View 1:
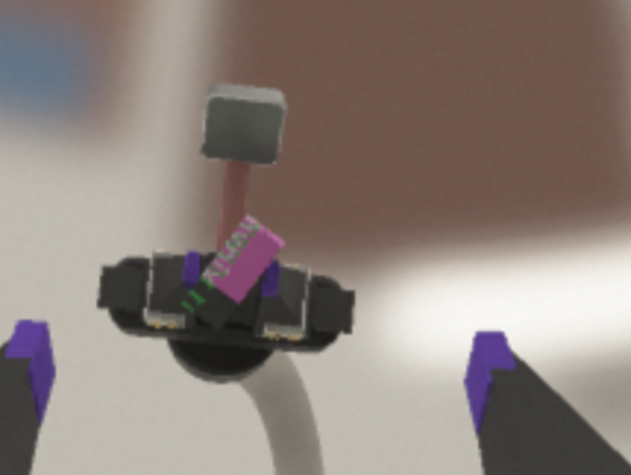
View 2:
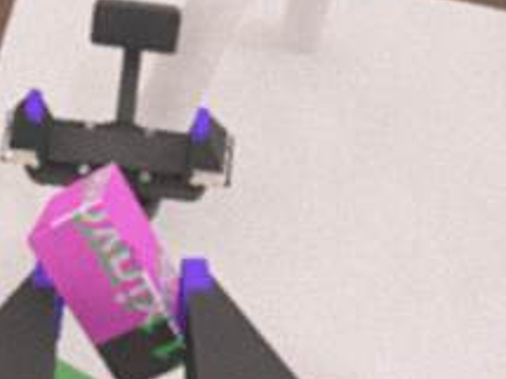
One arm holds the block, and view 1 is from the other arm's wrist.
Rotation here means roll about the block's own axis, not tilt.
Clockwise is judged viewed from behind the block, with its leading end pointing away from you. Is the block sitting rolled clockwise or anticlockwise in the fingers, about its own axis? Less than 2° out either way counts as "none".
Anticlockwise
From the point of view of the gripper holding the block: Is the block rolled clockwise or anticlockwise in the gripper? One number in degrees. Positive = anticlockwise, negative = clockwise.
30
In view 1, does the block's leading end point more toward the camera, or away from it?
Toward
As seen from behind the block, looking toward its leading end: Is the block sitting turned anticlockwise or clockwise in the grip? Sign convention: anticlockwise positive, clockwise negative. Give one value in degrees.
30
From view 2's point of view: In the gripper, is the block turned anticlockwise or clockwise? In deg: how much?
Anticlockwise, 30°
